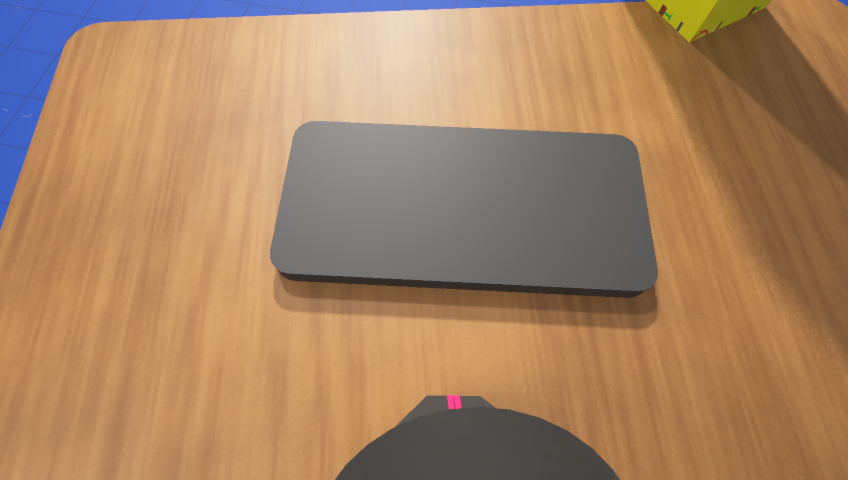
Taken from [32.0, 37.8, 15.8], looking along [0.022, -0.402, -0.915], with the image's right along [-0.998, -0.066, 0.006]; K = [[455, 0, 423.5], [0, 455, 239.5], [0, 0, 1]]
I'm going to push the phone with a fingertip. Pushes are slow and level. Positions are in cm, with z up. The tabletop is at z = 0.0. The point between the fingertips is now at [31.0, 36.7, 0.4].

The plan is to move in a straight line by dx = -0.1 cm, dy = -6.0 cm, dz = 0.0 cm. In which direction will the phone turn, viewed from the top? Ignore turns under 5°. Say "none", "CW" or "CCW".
none
